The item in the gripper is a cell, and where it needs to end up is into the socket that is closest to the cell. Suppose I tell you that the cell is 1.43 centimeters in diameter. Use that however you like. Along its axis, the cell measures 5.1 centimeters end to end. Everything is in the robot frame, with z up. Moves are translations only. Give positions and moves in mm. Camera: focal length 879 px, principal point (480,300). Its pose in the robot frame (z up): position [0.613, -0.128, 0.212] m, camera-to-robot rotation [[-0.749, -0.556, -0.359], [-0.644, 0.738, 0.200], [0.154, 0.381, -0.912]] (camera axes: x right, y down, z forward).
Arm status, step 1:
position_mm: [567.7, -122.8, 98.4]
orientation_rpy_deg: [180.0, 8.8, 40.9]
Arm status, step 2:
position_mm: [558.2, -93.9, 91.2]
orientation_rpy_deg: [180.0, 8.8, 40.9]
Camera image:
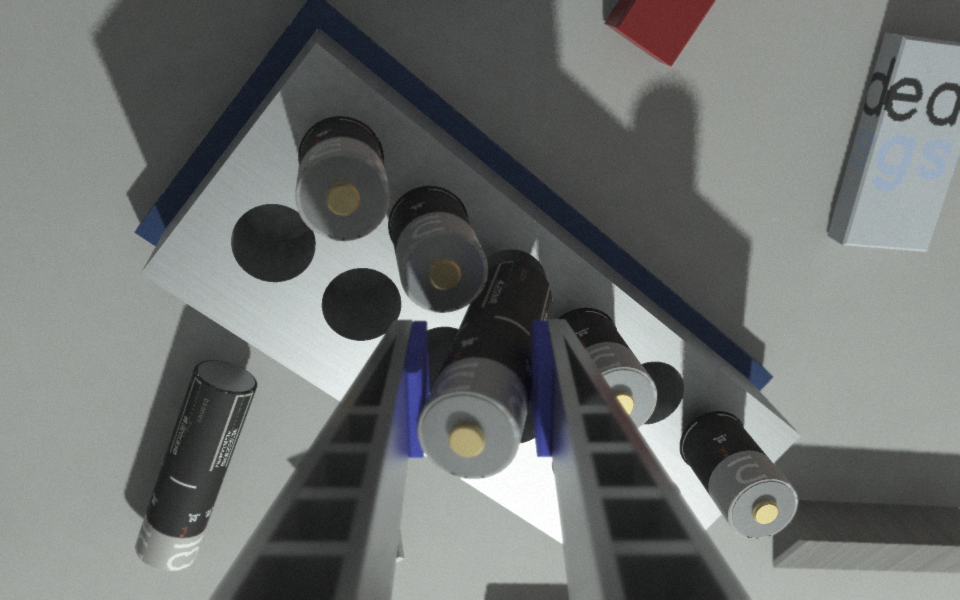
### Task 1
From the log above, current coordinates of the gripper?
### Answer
[558.2, -93.9, 91.2]
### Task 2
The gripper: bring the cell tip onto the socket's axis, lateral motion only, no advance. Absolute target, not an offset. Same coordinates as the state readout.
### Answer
[557.9, -93.6, 91.2]
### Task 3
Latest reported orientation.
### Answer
[180.0, 8.8, 40.9]
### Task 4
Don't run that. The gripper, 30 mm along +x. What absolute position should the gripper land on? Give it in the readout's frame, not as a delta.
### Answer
[588.2, -93.9, 91.2]
